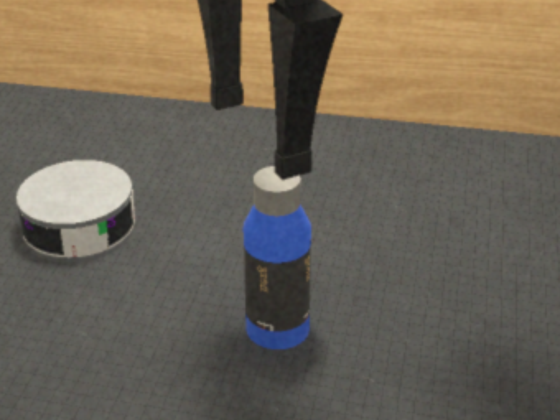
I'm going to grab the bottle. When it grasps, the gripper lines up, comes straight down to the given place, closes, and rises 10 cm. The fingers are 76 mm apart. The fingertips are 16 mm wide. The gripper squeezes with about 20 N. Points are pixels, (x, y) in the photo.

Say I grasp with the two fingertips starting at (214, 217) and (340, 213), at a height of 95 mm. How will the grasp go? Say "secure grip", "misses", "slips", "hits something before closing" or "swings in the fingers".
secure grip
